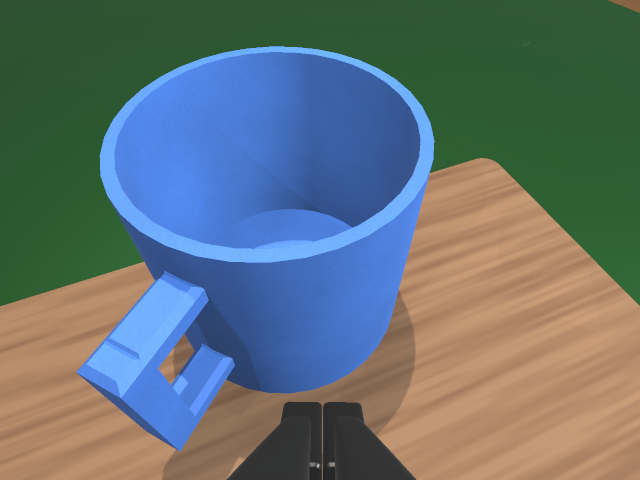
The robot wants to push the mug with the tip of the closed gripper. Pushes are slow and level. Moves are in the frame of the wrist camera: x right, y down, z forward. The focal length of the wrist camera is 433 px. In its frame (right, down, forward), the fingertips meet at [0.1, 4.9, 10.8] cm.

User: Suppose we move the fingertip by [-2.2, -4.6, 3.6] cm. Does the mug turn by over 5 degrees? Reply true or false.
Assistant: true

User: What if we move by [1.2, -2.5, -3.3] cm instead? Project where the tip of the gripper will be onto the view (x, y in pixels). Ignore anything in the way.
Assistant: [390, 375]
